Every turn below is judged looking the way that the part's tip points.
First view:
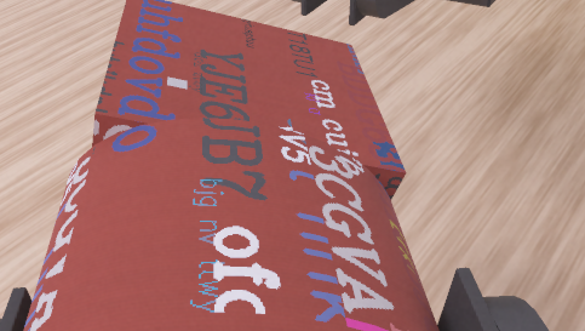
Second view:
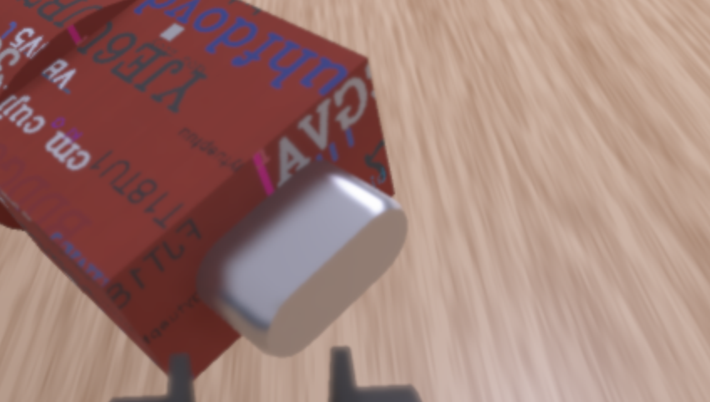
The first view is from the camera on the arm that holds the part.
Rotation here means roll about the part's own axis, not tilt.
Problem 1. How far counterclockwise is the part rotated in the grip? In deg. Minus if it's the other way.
-16

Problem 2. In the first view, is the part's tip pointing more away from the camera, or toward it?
away
